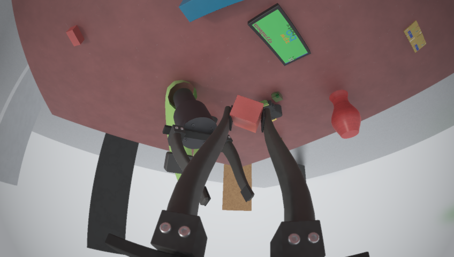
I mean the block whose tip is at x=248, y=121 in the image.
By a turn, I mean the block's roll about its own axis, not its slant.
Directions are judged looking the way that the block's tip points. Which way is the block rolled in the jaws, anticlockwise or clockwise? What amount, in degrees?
18 degrees clockwise
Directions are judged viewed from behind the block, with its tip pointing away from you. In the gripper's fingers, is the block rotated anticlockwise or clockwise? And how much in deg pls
18 degrees clockwise
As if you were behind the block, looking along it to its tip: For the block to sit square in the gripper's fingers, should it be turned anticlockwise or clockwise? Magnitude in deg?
18 degrees anticlockwise
